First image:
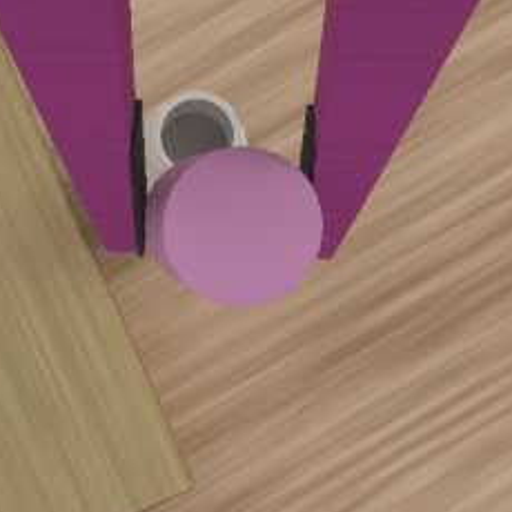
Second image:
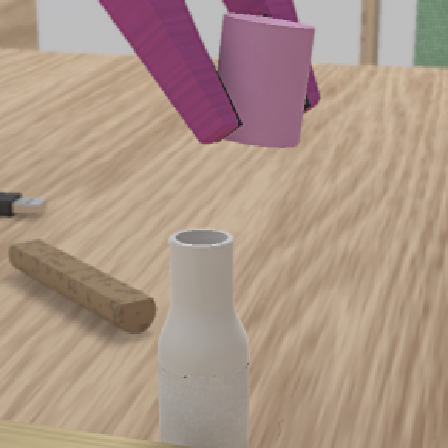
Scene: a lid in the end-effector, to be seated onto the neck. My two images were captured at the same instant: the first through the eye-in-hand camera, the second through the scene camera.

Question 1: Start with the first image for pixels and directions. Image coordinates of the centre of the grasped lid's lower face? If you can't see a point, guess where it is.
[210, 222]
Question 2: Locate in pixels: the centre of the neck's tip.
[197, 135]
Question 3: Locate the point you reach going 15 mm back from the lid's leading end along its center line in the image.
[227, 224]
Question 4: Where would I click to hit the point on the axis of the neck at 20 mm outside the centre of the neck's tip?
[202, 119]
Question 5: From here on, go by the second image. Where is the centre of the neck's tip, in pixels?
[201, 237]
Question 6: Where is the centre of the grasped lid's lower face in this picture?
[254, 138]
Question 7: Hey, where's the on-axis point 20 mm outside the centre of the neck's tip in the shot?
[200, 157]
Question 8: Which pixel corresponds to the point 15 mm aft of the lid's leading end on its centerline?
[263, 72]
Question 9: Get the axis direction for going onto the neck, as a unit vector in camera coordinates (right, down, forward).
[-0.02, 0.92, 0.39]
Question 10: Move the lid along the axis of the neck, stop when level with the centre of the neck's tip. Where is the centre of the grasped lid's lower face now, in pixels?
[254, 250]
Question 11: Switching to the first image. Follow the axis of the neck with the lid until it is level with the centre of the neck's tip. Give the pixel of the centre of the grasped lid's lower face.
[202, 228]
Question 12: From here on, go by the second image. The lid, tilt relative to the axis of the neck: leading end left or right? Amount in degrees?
left, 7 degrees
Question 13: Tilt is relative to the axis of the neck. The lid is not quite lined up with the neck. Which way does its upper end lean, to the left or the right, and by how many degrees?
To the right, 7°
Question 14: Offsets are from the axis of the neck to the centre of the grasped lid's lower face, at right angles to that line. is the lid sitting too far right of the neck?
yes
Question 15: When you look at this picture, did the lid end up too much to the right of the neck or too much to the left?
right
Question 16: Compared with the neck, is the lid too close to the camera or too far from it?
Too close
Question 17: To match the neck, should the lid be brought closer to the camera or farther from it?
Farther
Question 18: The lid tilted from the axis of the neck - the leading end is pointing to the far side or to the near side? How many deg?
near side, 2 degrees
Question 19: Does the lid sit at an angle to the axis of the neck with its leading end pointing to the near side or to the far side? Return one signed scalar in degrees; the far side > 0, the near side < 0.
-2
